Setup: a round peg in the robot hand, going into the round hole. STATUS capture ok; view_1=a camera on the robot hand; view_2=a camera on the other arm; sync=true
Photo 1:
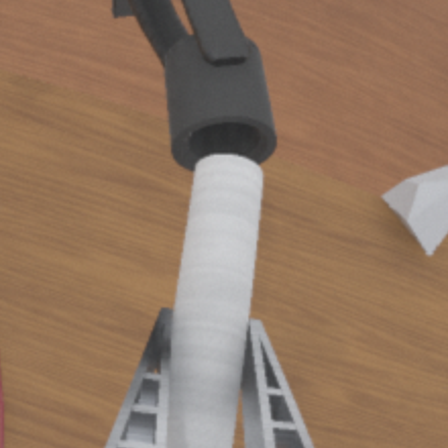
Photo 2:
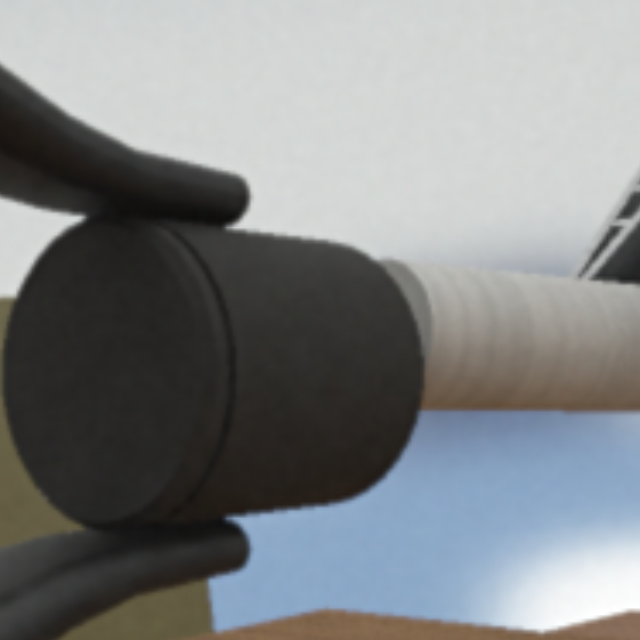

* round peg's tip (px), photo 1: (229, 173)
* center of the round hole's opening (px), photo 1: (224, 147)
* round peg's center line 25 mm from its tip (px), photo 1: (218, 262)
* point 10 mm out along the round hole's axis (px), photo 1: (228, 179)
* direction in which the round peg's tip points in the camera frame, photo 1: [0.16, -0.93, 0.32]
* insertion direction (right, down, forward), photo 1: [-0.05, -0.94, 0.34]
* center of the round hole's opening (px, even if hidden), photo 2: (315, 373)
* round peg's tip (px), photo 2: (381, 334)
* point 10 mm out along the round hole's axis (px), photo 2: (371, 373)
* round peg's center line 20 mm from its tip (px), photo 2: (502, 341)
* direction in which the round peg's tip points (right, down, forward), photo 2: [-0.78, -0.03, -0.63]
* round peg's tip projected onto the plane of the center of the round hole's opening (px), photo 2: (320, 331)
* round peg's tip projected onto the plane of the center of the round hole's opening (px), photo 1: (224, 138)
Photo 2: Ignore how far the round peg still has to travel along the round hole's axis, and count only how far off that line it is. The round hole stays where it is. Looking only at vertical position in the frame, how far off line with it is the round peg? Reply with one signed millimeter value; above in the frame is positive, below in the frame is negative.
+4 mm
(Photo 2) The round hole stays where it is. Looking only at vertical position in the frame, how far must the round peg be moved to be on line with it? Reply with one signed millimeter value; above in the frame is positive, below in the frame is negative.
-4 mm
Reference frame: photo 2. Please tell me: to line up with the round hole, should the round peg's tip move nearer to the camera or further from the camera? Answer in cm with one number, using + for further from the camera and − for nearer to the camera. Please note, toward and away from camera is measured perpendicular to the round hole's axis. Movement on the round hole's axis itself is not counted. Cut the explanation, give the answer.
+0.1
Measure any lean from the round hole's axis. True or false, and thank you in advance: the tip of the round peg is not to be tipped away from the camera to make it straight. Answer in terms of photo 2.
True
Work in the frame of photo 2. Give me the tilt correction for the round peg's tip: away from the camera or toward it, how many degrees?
Toward the camera, 12°
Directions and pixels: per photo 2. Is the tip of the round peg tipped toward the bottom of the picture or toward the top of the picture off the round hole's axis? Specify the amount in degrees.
up, 1°
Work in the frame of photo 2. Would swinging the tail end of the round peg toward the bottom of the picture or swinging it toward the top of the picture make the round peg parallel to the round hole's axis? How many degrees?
up, 1°
